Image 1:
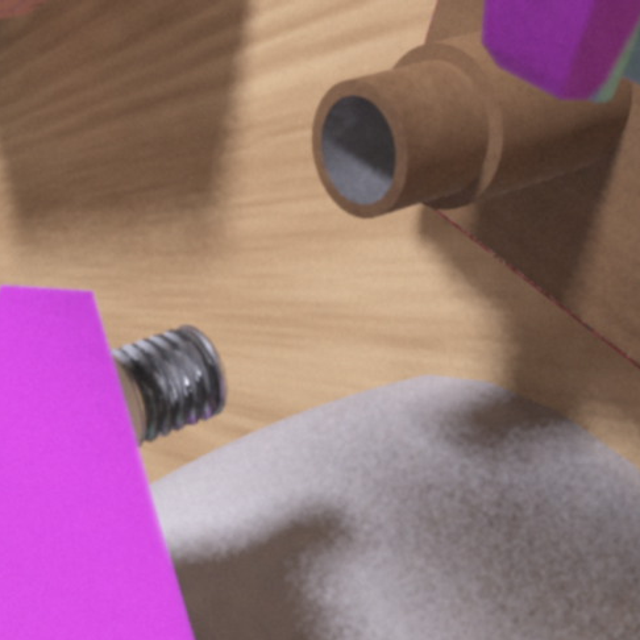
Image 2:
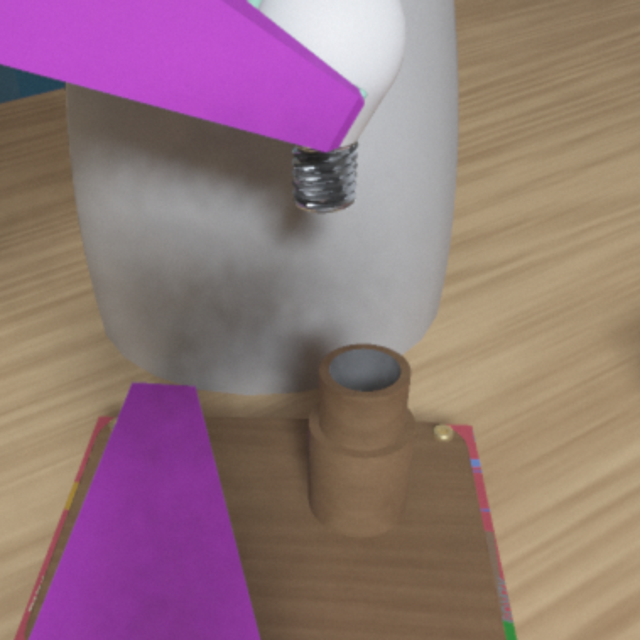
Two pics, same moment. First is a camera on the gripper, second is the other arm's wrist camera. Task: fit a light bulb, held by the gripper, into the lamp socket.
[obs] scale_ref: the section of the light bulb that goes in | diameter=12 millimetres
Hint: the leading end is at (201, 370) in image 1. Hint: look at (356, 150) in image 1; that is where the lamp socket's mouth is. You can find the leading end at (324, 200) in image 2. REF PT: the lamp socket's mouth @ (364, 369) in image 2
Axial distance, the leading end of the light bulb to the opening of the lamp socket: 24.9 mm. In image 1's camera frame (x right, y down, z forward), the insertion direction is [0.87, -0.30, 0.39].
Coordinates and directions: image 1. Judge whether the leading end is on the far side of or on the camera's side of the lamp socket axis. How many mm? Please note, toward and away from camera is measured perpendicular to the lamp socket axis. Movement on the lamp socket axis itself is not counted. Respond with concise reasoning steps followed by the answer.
Image 1: leading end at (201, 370), lamp socket at (356, 150)
Image 2: leading end at (324, 200), lamp socket at (364, 369)
Let g be the gap along the axis, d the offset away from image 1's camera, and s the offset downward in image 1
s ≈ 19.5 mm
In image 1 it looks 23.1 mm out along the axis: 0.76 g + 0.64 d - 0.07 s = 23.1
In image 2 it looks -9.4 mm across the axis (right is positive): 0.65 d - 0.76 s = -9.4
Solving: g = 25.2 mm, d = 8.3 mm
Answer: Far side, 8.3 mm
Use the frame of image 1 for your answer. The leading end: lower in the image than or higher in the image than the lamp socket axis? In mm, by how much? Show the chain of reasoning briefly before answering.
Leading end at (201, 370), lamp socket at (356, 150)
Gap along the axis ≈ 24.9 mm
Pushed straight in, it lands at (360, 312)
Its miss has a component of 155.5 px down in the image
Scale that way ≈ 7.96 px/mm
Offset = 155.5 / 7.96 = 19.5 mm
Answer: Lower, 19.5 mm
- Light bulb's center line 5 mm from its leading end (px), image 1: (166, 382)
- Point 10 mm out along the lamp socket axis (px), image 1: (291, 168)
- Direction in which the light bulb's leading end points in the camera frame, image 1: [0.87, -0.30, 0.39]
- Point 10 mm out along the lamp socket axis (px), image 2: (367, 325)
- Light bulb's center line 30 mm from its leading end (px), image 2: (326, 24)
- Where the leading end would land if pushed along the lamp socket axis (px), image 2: (322, 312)
